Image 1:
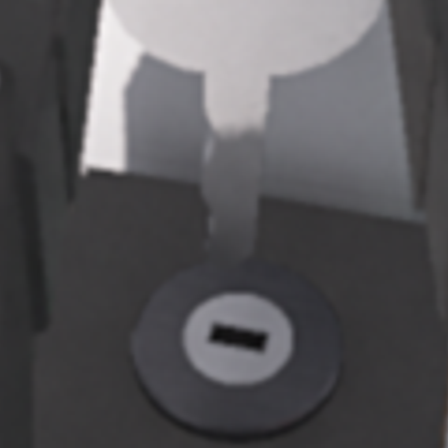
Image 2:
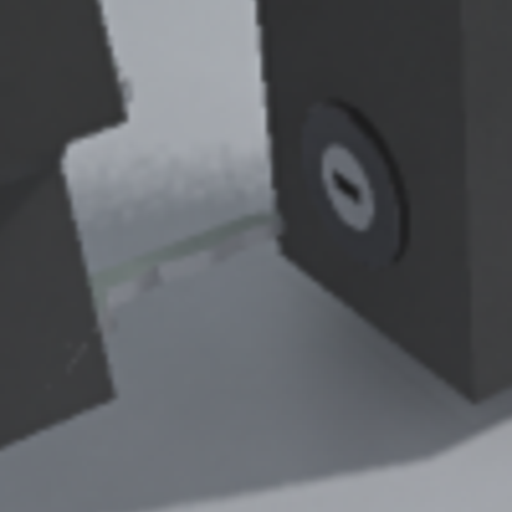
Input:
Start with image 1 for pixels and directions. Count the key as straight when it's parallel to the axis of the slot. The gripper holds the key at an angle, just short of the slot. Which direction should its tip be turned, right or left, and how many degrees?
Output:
Right, 2 degrees

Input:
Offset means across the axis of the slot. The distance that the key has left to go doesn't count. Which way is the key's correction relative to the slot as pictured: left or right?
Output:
Right

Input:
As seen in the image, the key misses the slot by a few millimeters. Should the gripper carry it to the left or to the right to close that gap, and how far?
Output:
To the right, 1.9 mm

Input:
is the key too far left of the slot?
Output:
yes

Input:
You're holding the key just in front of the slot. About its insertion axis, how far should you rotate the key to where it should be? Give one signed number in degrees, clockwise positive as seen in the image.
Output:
+12°

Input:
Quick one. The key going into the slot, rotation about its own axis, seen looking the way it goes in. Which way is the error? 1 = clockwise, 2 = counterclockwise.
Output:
2
